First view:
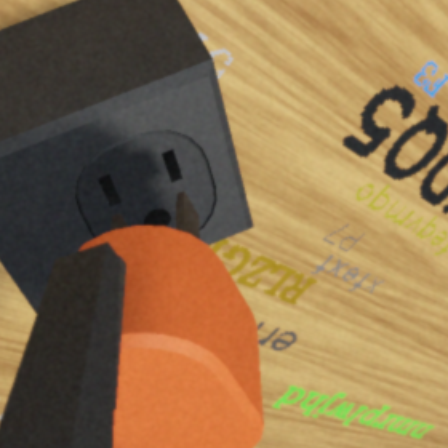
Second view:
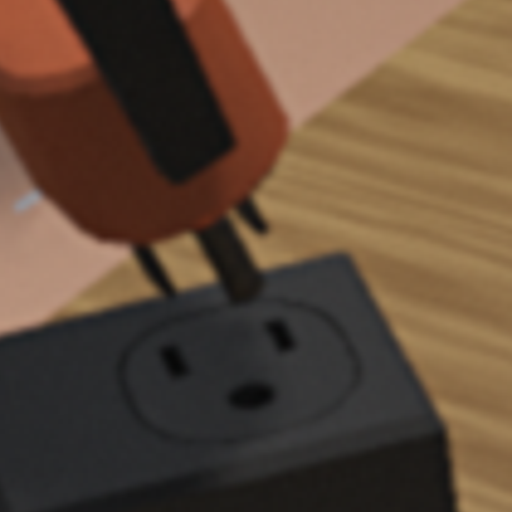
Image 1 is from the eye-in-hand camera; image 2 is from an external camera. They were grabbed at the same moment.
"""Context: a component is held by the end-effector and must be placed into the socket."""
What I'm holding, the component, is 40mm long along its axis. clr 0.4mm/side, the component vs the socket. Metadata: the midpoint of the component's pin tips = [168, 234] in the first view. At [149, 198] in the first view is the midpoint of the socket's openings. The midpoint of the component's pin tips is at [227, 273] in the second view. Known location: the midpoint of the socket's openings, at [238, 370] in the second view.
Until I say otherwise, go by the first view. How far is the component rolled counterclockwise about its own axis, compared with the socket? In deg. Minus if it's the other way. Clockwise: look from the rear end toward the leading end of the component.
+10
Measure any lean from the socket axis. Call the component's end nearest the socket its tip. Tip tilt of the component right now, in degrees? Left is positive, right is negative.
-17°
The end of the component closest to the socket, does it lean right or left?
It leans right.
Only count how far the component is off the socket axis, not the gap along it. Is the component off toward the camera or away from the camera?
toward the camera
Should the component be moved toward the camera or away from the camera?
away from the camera
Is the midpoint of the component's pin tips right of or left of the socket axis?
right
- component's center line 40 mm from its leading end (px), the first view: [163, 416]
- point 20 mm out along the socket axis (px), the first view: [177, 267]
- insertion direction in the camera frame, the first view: [-0.33, -0.77, 0.55]
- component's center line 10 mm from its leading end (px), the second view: [189, 205]
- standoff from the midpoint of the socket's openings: 12.3 mm
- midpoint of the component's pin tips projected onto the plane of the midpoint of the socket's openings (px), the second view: [243, 364]
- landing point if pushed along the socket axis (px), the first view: [151, 193]
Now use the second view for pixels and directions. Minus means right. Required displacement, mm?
0.7 mm
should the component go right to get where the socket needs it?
no
